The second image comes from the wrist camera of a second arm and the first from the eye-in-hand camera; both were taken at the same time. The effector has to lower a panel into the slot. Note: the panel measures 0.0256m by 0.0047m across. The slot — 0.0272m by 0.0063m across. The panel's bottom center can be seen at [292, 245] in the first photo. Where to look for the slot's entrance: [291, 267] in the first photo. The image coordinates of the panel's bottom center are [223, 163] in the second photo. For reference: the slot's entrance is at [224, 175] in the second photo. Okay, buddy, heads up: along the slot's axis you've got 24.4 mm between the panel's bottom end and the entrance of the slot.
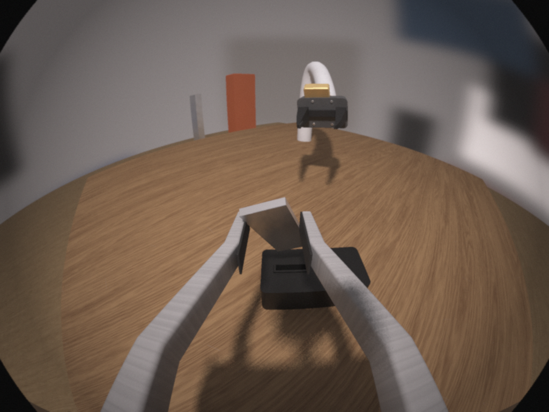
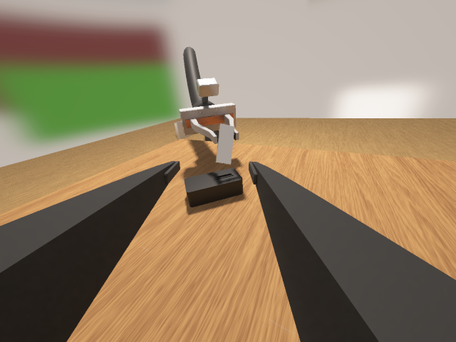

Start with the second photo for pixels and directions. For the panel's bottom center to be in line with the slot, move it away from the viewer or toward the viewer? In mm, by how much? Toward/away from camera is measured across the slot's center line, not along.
away, 2 mm
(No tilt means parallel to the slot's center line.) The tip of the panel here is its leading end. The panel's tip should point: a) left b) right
b
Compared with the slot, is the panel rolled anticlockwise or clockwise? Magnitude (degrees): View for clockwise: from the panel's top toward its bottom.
0°
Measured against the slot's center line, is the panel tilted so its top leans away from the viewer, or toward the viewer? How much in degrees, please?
away, 31°
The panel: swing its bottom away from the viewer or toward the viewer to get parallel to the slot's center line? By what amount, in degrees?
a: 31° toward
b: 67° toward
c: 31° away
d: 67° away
c
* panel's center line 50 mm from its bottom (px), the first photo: [271, 219]
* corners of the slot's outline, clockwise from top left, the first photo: [275, 264], [306, 264], [307, 269], [275, 270]
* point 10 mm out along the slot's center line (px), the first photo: [292, 259]
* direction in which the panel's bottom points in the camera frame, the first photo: [0.32, 0.47, 0.82]
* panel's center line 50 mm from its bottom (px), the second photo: [226, 134]
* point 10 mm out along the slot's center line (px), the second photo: [223, 170]
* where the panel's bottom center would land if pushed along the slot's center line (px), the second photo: [224, 176]
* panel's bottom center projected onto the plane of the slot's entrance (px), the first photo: [291, 265]
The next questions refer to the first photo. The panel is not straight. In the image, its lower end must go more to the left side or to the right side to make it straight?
left
